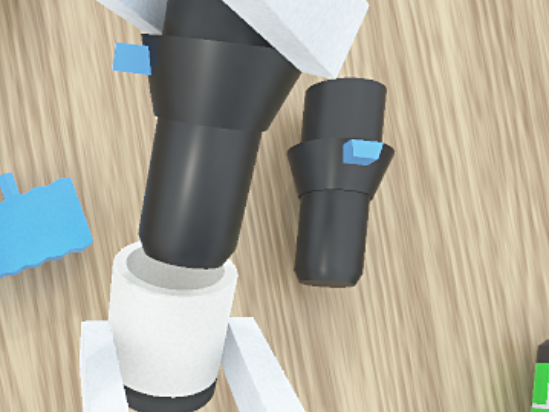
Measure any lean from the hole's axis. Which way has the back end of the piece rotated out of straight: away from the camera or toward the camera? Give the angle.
Away from the camera, 13.2°
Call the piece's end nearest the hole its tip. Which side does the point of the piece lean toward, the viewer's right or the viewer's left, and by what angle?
The viewer's left, 2.7°
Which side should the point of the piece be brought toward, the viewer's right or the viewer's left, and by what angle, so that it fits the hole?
The viewer's right, 2.7°
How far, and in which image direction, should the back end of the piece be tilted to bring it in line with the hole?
2.7° to the left
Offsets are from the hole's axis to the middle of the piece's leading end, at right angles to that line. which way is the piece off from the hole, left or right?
right
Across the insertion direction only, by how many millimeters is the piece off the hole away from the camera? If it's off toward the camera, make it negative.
-15.9 mm
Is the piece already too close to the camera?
Yes
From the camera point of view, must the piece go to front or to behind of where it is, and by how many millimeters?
To behind, 15.9 mm
